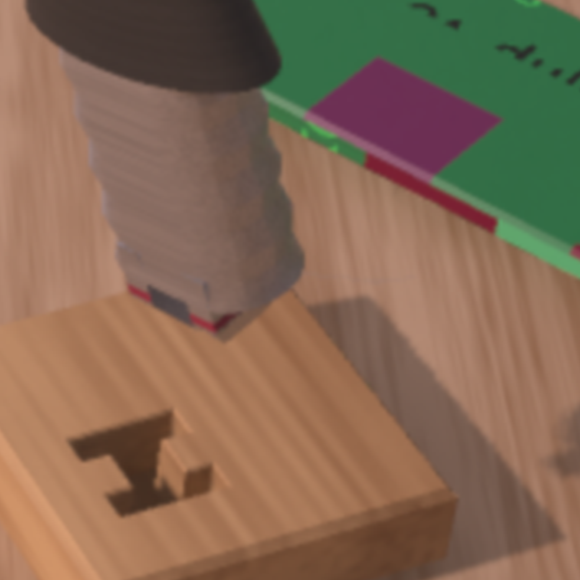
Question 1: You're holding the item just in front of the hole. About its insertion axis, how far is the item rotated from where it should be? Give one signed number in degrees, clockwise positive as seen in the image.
-17.9°
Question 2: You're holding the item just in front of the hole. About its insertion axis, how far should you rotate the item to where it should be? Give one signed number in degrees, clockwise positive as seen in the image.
+17.9°
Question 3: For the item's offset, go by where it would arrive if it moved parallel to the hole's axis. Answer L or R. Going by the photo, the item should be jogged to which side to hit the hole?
L
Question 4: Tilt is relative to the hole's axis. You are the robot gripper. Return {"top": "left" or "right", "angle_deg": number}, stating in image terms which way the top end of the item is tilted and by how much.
{"top": "left", "angle_deg": 17.4}
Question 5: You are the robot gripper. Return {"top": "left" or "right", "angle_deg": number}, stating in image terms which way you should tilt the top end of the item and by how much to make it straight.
{"top": "right", "angle_deg": 17.4}
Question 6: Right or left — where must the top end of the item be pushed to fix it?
It must be pushed to the right.
